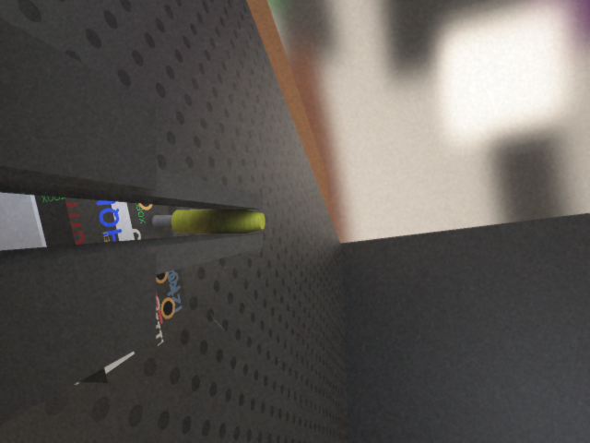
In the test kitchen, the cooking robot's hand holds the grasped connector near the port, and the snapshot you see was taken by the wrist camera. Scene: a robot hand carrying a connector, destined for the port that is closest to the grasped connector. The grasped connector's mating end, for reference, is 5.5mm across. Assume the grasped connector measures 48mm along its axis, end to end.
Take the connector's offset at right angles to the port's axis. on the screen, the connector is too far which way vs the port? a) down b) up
a
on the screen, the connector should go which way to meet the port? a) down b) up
b
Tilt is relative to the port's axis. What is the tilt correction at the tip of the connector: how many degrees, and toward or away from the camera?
3° away from the camera
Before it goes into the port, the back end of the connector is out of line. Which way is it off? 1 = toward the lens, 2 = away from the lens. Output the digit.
2
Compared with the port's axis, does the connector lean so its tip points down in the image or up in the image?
up
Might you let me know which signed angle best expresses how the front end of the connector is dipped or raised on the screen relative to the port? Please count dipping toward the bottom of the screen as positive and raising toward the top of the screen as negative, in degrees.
-9°
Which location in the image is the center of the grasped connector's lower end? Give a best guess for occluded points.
[154, 221]
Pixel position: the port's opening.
[144, 199]
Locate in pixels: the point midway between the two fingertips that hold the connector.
[240, 221]
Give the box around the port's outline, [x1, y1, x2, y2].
[139, 192, 150, 206]
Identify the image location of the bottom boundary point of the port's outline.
[146, 206]
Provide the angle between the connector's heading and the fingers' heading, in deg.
90°
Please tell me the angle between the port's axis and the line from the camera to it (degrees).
50°
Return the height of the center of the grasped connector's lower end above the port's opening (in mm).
1.3 mm
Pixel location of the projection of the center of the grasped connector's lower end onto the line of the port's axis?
[147, 199]
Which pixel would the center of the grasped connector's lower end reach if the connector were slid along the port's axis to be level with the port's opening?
[152, 221]
